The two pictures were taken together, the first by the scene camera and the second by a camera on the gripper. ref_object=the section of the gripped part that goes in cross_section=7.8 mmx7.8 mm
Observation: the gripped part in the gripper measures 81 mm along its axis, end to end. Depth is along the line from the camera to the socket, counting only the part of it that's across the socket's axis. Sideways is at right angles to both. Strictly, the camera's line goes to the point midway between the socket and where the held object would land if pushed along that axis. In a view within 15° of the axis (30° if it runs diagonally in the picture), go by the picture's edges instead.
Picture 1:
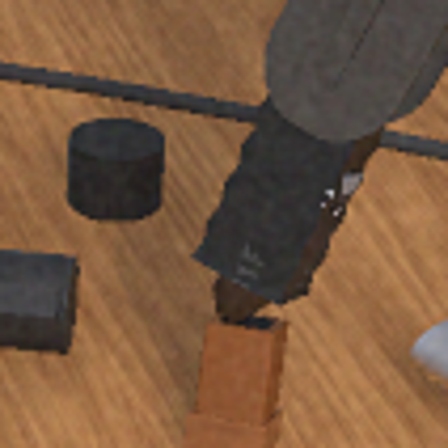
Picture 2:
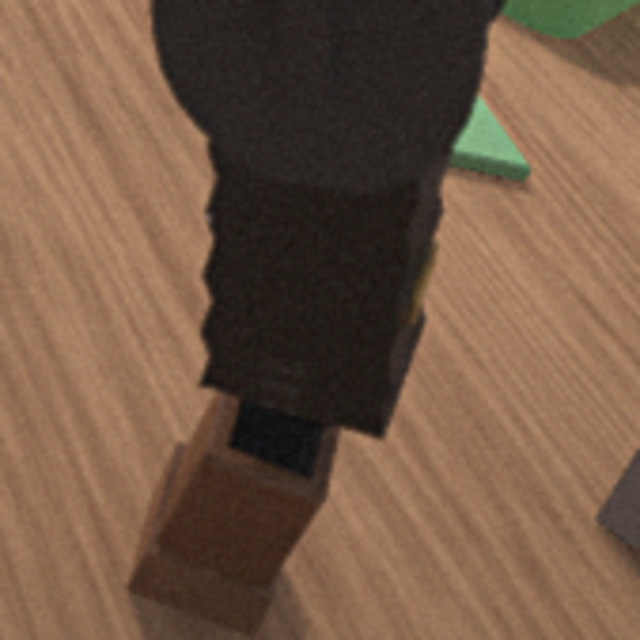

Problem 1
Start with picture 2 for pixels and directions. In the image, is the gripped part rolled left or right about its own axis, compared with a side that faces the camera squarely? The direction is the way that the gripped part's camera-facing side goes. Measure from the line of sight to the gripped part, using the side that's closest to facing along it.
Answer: Left

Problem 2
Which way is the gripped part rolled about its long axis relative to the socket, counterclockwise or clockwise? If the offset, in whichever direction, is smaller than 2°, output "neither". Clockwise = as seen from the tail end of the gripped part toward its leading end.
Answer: Clockwise

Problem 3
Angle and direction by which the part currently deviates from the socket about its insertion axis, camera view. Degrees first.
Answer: 8° clockwise

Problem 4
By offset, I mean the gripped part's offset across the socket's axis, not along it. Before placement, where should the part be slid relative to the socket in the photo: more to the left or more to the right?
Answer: It should be slid more to the left.

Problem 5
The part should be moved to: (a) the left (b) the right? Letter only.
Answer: a

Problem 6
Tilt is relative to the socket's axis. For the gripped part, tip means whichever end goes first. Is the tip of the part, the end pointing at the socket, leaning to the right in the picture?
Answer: Yes

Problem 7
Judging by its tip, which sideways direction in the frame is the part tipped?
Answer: Right

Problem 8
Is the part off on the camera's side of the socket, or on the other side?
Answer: the other side

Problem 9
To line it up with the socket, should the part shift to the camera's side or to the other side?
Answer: the camera's side
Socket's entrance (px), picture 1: (247, 320)
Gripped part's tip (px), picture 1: (231, 317)
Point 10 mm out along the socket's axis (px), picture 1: (255, 261)
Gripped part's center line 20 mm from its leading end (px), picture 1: (281, 209)
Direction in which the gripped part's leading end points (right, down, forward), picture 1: [-0.36, 0.86, 0.35]
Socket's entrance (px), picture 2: (278, 428)
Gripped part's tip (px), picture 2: (309, 408)
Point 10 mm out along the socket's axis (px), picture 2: (317, 363)
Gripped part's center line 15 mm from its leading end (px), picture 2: (321, 294)
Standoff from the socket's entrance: 0.8 mm
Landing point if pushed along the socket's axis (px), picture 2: (306, 413)
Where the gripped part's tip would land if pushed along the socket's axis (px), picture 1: (230, 321)

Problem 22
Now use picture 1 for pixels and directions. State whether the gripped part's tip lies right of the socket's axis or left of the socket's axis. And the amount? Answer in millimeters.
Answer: 2.8 mm left

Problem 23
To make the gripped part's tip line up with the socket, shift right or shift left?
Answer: Right
